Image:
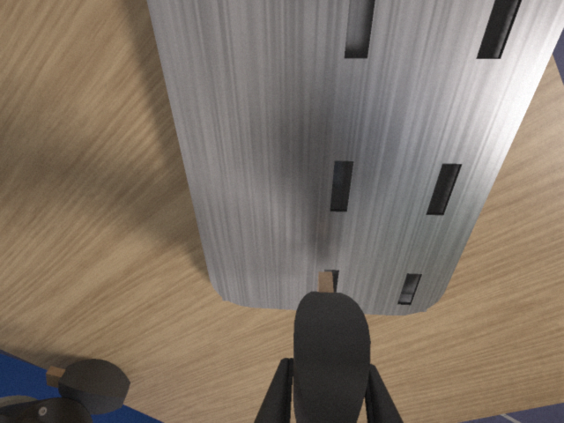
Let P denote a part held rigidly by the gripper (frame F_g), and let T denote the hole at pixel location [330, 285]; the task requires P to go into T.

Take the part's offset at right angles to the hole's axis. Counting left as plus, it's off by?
3 mm
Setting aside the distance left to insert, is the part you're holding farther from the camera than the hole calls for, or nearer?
Nearer
